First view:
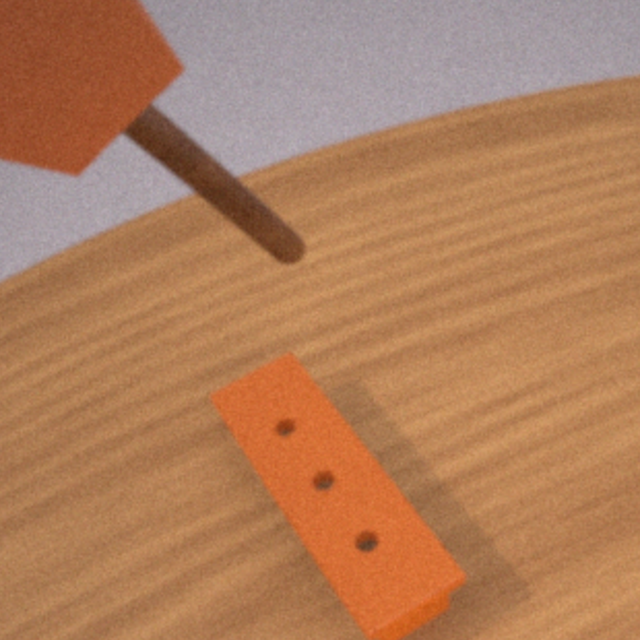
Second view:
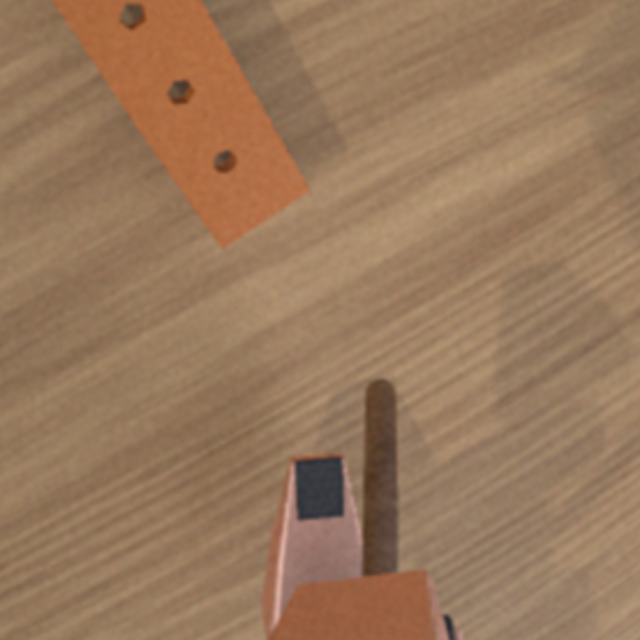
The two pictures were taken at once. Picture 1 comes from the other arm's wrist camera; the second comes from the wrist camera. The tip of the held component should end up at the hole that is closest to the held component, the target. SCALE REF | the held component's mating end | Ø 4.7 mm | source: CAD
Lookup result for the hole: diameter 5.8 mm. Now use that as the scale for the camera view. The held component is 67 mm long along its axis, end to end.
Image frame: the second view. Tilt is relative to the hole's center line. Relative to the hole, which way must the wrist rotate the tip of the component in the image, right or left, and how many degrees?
Left, 25 degrees
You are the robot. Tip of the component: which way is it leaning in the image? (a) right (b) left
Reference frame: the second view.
a
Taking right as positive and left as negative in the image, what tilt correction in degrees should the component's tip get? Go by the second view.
-25°
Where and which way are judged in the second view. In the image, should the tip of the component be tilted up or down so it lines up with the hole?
down
